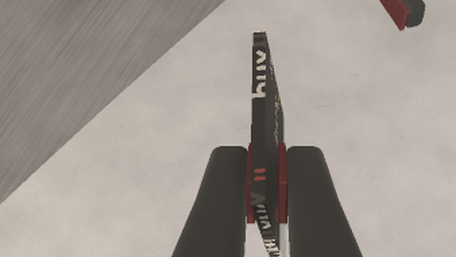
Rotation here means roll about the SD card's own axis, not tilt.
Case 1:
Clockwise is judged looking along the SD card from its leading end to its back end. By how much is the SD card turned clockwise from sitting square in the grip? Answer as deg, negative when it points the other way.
+8
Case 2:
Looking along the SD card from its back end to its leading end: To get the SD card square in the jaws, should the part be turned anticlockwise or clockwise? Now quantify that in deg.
8° clockwise
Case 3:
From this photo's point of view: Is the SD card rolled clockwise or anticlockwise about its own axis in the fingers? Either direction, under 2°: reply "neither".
anticlockwise
